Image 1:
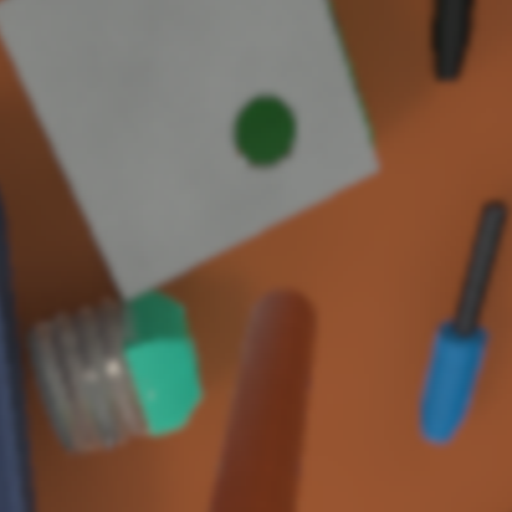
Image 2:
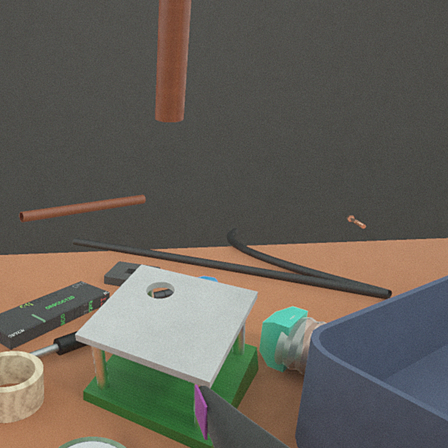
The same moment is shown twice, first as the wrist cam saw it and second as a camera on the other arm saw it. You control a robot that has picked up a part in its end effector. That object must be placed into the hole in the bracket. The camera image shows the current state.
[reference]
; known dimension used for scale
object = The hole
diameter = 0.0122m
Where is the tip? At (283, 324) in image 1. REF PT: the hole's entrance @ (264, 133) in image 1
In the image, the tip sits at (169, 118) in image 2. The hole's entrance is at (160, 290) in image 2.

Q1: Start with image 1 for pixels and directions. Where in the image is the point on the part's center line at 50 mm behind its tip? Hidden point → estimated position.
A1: (257, 485)
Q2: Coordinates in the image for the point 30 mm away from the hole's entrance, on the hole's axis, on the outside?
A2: (265, 171)
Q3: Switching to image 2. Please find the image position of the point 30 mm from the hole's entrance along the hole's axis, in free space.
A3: (155, 228)
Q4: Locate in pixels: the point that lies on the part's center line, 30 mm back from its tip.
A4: (173, 30)
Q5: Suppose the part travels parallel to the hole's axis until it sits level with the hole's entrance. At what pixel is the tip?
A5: (176, 276)
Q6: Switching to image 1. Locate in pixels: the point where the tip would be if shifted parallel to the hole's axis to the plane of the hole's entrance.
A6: (277, 204)
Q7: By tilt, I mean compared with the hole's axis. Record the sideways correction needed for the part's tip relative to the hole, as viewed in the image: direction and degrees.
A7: Left, 4°
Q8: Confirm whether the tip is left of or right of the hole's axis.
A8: right
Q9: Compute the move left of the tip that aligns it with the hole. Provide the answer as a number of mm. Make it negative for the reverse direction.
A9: 3
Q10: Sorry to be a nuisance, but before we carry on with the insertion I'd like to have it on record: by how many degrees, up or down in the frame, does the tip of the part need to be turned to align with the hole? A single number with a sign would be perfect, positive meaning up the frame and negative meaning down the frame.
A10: -4°
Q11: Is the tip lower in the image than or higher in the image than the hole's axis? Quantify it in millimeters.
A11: lower, 12 mm
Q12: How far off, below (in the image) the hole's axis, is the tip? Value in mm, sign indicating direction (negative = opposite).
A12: 12
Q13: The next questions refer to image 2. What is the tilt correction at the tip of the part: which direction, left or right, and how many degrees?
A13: Right, 5°
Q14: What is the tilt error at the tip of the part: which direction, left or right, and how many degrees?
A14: Left, 5°
